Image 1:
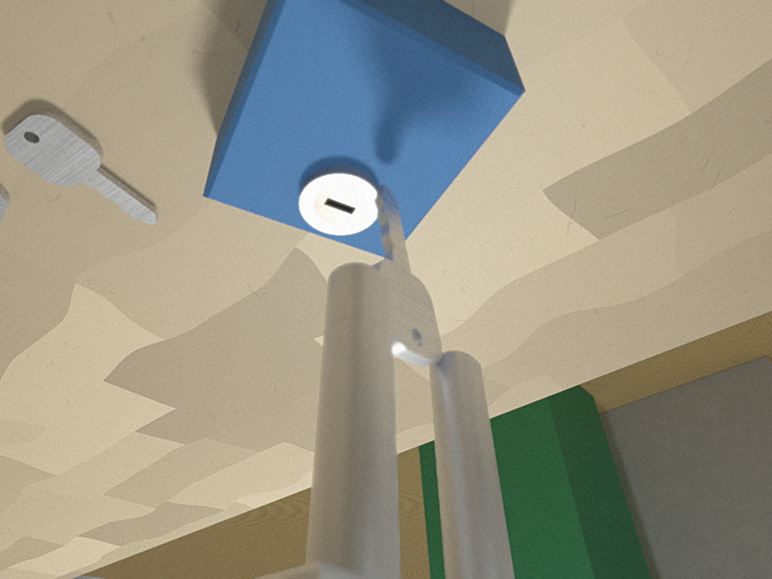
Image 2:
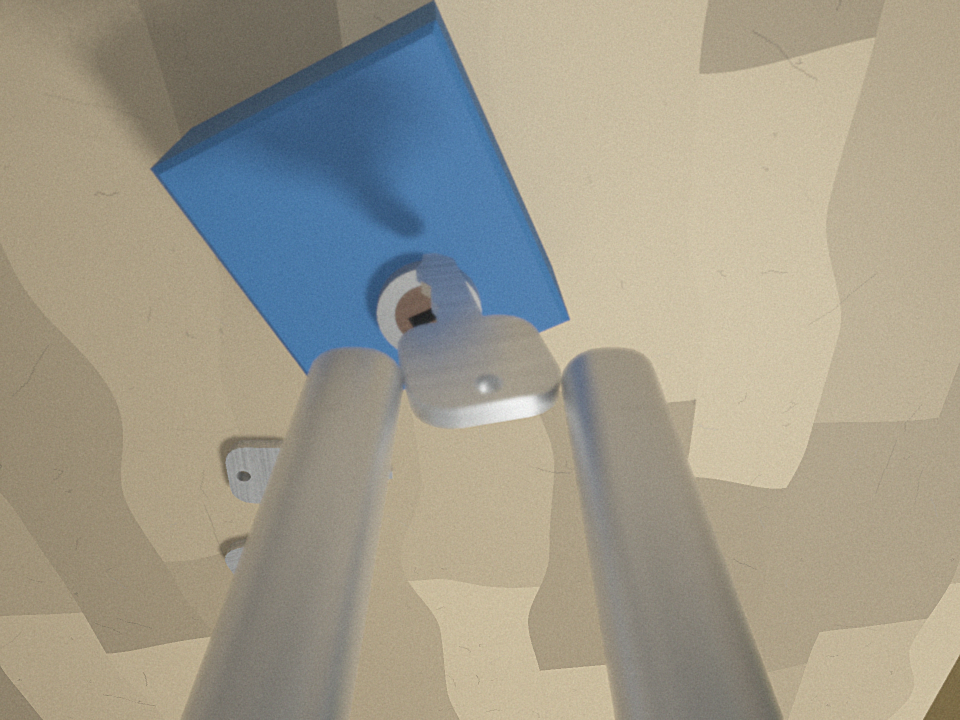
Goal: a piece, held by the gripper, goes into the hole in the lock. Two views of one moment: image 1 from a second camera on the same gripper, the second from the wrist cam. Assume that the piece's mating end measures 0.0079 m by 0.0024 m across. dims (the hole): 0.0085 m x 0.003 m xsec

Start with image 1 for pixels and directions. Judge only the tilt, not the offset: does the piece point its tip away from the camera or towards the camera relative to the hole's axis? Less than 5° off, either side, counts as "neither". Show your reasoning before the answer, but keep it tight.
Tip at [382, 188]
30 mm back along its center line: [402, 292]
If it were straight, that would be at [389, 280]
The difference has a component of 14.3 px away from the camera
At about 2.93 px/mm, that's 14.3 / 2.93 = 4.9 mm
Its back end leans asin(4.9 / 30) = 9° that way, so its tip points towards the camera
Answer: towards

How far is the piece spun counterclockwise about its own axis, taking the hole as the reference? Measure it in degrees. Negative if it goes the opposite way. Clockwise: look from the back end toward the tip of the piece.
-24

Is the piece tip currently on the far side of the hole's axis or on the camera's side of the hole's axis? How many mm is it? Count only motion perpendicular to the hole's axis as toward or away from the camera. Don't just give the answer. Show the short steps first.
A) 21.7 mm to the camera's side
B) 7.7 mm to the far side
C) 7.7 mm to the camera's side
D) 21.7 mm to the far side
Image 1: tip at [382, 188], hole at [340, 206]
Image 2: tip at [429, 259], hole at [429, 315]
Let g be the gap along the axis, d the offset away from image 1's camera, and s the offset to the right in image 1
s ≈ 11.0 mm
In image 1 it looks -4.6 mm out along the axis: 0.67 g + 0.74 d - 0.04 s = -4.6
In image 2 it looks 0.1 mm across the axis (right is positive): 0.82 d + 0.58 s = 0.1
Solving: g = 2.2 mm, d = -7.7 mm
Answer: C

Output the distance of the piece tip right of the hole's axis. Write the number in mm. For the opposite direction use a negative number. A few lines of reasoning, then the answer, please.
Tip at [382, 188], hole at [340, 206]
Gap along the axis ≈ 2.3 mm
Pushed straight in, it lands at [382, 182]
Its miss has a component of 43.0 px right
Scale that way ≈ 3.92 px/mm
Offset = 43.0 / 3.92 = 11.0 mm
Answer: +11.0

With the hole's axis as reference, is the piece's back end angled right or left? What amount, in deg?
6° right

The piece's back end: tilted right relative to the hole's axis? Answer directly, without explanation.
yes
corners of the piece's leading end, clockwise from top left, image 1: [376, 188], [383, 183], [389, 187], [381, 192]
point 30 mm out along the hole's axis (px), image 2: [430, 408]
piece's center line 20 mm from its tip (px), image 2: [453, 313]
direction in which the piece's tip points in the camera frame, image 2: [-0.26, -0.56, 0.79]
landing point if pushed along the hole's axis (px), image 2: [429, 254]
